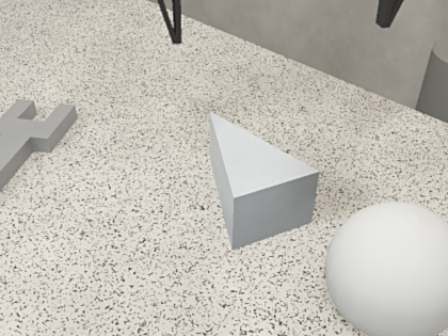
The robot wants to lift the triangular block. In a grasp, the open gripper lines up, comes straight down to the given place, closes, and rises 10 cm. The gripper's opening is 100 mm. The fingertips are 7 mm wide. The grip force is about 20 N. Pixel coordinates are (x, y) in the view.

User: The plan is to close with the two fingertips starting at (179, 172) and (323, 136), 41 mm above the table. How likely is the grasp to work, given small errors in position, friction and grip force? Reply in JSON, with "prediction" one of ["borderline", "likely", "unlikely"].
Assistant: {"prediction": "borderline"}
